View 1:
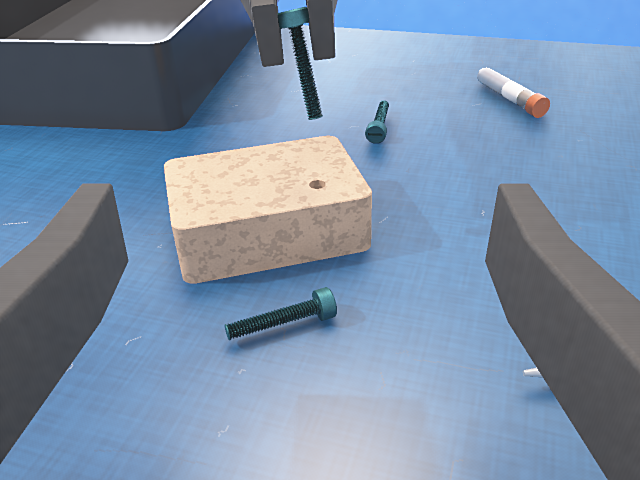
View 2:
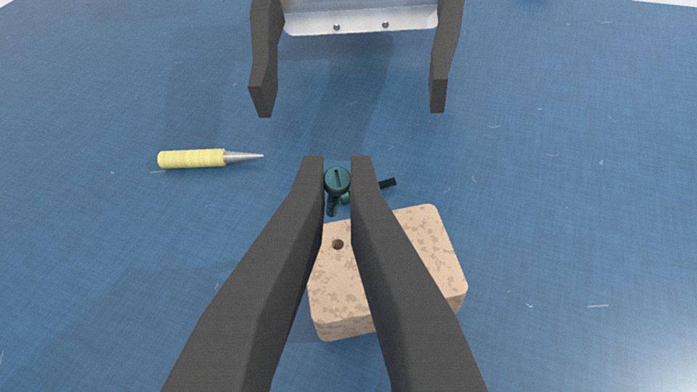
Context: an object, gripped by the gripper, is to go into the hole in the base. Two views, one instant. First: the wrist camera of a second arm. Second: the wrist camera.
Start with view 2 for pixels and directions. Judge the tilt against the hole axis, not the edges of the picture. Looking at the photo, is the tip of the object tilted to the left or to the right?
To the left.

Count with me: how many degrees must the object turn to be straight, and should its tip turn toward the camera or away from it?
17 degrees, toward the camera.

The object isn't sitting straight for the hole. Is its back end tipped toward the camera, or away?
Toward
